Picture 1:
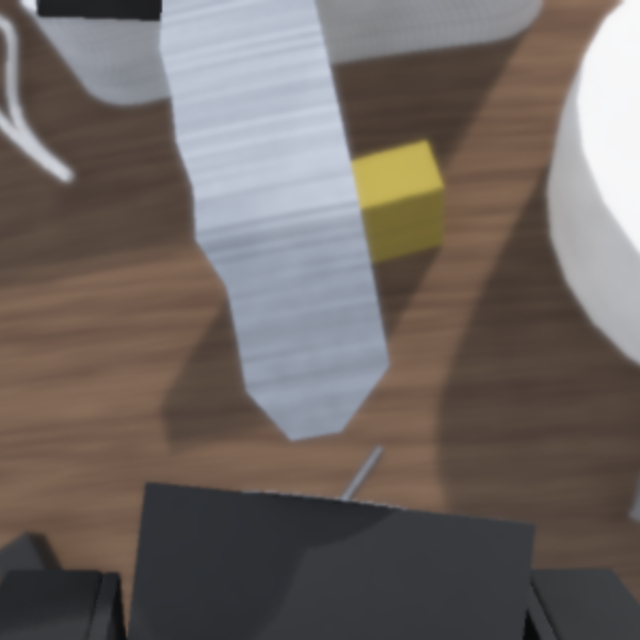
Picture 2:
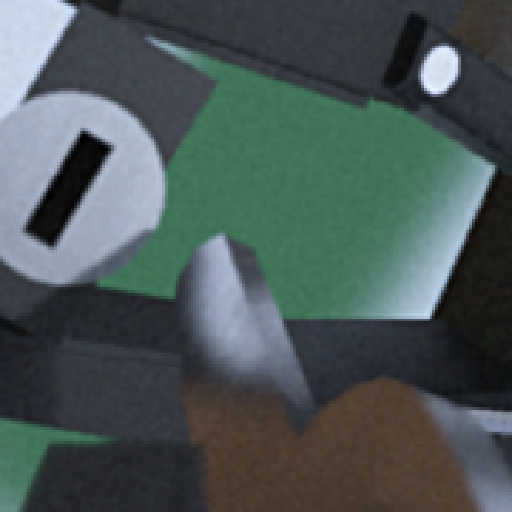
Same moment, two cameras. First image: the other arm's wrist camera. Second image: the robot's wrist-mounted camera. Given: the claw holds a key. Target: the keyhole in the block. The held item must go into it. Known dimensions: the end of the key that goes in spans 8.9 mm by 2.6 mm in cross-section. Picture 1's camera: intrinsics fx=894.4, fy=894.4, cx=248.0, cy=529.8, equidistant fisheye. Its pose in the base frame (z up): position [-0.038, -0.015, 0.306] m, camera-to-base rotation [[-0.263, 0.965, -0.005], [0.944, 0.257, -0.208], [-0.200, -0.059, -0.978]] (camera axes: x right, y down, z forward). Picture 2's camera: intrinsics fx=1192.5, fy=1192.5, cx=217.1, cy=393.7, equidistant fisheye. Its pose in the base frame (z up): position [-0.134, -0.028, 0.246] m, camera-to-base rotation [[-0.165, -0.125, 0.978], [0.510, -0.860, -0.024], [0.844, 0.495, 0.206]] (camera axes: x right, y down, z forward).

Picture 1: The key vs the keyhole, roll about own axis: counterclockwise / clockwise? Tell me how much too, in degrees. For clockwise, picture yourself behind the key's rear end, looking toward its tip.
counterclockwise, 4 degrees

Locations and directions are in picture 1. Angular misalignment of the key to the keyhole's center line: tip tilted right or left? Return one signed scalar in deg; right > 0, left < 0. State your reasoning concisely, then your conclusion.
Tip at (316, 434)
20 mm back along its center line: (248, 81)
If it were straight, that would be at (350, 106)
The difference has a component of 99.0 px left
At about 17.56 px/mm, that's 99.0 / 17.56 = 5.6 mm
Its rear end leans asin(5.6 / 20) = 16° that way, so its tip points right
Answer: +16

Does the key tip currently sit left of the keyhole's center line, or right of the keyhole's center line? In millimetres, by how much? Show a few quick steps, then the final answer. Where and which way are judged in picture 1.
Tip at (316, 434), keyhole at (330, 506)
Gap along the axis ≈ 3.0 mm
Pushed straight in, it lands at (310, 490)
Its miss has a component of 21.2 px left
Scale that way ≈ 16.62 px/mm
Offset = 21.2 / 16.62 = 1.3 mm
Answer: left, 1.3 mm

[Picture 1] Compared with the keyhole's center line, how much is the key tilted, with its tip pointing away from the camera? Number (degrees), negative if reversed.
+13

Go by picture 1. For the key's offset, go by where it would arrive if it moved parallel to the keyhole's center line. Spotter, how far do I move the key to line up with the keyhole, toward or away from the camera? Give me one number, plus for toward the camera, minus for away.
-11.6 mm

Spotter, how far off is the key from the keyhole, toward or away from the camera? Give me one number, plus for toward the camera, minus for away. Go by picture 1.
+11.6 mm
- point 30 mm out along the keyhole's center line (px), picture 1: (370, 103)
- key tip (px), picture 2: (201, 269)
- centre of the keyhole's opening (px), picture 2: (67, 189)
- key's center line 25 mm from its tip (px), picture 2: (264, 477)
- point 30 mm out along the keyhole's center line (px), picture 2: (49, 239)
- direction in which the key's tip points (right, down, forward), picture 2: [-0.16, -0.57, 0.81]
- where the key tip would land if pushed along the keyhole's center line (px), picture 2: (198, 263)
